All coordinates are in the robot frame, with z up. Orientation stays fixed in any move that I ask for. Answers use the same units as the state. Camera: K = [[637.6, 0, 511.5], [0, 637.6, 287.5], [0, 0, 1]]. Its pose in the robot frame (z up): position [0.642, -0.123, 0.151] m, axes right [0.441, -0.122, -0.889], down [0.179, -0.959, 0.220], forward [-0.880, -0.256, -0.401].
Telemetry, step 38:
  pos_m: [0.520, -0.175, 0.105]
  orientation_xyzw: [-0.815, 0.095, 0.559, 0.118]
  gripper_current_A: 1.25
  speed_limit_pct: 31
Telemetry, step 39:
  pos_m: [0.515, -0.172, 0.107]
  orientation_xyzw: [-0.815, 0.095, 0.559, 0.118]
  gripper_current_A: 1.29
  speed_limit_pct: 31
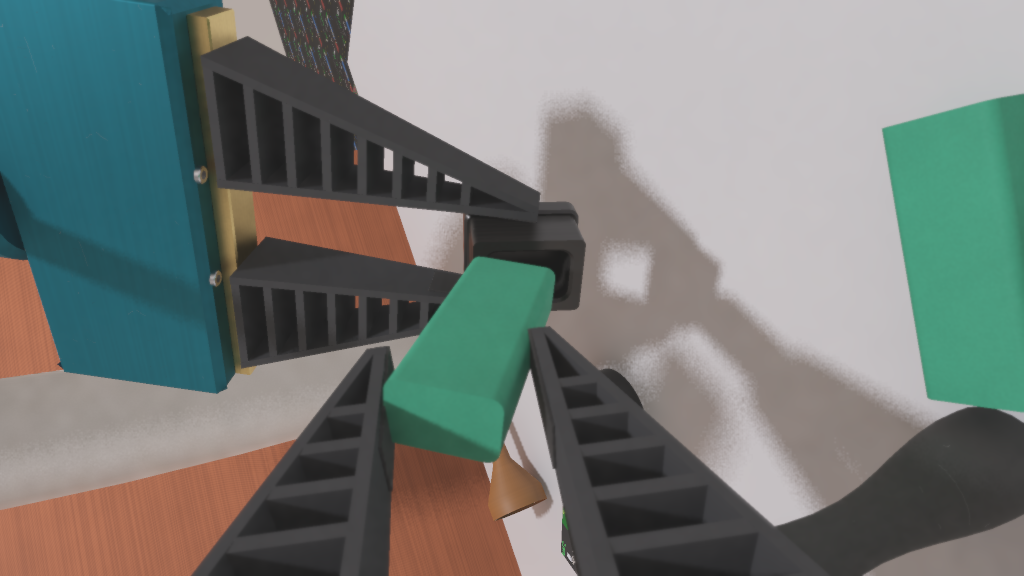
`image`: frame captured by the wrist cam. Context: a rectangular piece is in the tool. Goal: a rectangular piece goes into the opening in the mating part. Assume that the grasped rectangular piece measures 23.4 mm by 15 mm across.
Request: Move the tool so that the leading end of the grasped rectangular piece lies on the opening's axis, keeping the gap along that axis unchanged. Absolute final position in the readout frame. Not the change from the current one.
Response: [0.516, -0.175, 0.101]
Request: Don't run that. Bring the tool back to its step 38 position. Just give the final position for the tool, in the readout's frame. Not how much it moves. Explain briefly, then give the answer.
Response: Now at [0.515, -0.172, 0.107]
Move by [0.005, -0.003, -0.002]
x: 0.515 + 0.005 = 0.520
y: -0.172 - 0.003 = -0.175
z: 0.107 - 0.002 = 0.105
So: [0.520, -0.175, 0.105]
